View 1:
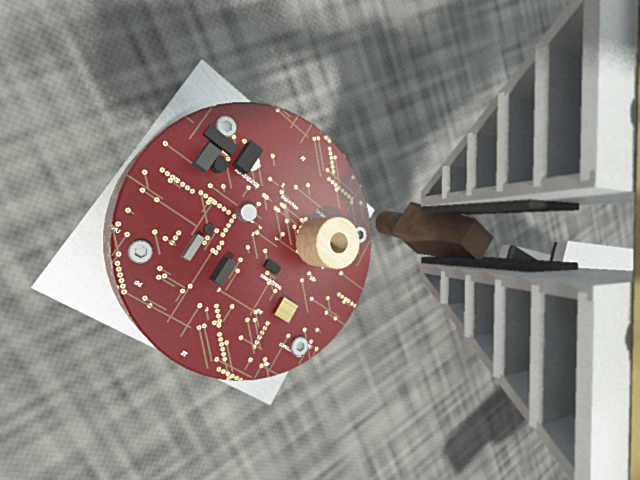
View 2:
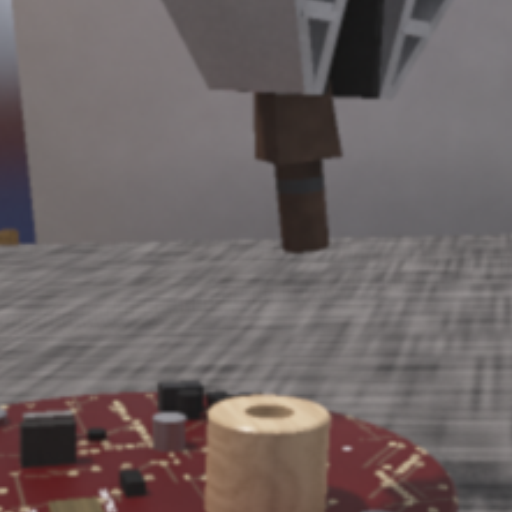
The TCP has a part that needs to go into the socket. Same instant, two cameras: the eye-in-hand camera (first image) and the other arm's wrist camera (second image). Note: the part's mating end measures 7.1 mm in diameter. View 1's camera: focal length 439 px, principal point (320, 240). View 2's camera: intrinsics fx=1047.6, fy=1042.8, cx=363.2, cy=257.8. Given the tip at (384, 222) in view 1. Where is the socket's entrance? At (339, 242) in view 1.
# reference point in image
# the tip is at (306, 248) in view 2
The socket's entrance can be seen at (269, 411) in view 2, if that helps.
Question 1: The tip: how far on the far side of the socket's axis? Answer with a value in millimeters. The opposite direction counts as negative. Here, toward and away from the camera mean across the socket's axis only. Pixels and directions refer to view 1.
+0.3
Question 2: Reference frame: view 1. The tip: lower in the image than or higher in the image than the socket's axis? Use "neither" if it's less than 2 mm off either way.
Higher
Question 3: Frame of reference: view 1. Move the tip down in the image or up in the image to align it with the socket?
Down
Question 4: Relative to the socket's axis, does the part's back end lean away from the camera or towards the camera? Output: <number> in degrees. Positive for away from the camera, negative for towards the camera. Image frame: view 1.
-4
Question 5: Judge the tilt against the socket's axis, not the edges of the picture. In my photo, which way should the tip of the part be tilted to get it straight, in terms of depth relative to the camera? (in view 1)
Toward the camera
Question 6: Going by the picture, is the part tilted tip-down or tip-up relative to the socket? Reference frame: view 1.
tip-up
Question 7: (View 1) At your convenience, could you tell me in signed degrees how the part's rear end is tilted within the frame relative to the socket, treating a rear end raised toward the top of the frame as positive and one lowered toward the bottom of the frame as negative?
-8°
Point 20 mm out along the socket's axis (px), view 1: (376, 244)
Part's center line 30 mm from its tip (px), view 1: (459, 236)
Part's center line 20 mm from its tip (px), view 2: (293, 112)
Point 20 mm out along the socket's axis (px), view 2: (275, 276)
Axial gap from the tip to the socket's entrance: 23.6 mm
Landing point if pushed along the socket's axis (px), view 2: (298, 402)
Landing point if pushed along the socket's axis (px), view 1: (339, 223)
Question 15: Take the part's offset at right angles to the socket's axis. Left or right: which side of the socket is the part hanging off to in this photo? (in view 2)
right
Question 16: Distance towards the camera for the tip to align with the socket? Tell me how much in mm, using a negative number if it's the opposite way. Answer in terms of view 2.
+5.1
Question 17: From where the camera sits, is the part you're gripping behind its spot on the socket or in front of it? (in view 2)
Behind
